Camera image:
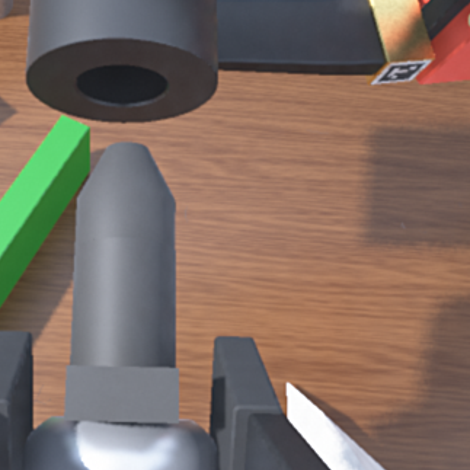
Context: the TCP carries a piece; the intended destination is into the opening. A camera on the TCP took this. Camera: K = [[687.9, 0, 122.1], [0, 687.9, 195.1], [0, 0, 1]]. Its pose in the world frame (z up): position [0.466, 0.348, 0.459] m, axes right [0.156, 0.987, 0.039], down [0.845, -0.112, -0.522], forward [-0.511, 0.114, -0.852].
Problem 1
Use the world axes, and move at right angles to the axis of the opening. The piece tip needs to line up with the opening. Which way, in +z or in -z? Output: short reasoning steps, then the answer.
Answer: Move right ≈ -1.9 mm, along [0.18, 0.98, 0.03]
Move away from the camera ≈ 9.9 mm, along [-0.25, 0.07, -0.97]
z: -1.9 × 0.03 + 9.9 × -0.97 = -9.7 mm
Answer: -z
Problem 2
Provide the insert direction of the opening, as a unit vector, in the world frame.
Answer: [-0.95, 0.16, 0.26]
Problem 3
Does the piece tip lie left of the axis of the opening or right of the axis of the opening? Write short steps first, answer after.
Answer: Tip at [127, 149], opening at [121, 87]
Gap along the axis ≈ 21.2 mm
Pushed straight in, it lands at [129, 70]
Its miss has a component of 7.2 px right
Scale that way ≈ 3.89 px/mm
Offset = 7.2 / 3.89 = 1.9 mm
Answer: Right
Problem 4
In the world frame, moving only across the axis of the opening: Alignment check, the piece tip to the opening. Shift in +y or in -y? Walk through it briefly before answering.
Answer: Move right ≈ -1.9 mm, along [0.18, 0.98, 0.03]
Move away from the camera ≈ 9.9 mm, along [-0.25, 0.07, -0.97]
y: -1.9 × 0.98 + 9.9 × 0.07 = -1.2 mm
Answer: -y
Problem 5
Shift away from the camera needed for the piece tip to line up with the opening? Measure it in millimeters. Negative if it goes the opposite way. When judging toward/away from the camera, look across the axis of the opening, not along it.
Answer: 9.9
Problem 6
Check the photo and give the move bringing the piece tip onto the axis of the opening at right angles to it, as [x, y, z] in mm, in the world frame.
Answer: [-2.8, -1.1, -9.6]
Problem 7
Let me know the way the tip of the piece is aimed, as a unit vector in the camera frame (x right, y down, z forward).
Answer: [0.02, -0.96, 0.29]
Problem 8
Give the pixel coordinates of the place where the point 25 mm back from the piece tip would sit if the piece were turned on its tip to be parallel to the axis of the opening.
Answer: [125, 251]
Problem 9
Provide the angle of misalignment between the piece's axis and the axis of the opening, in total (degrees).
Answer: 0
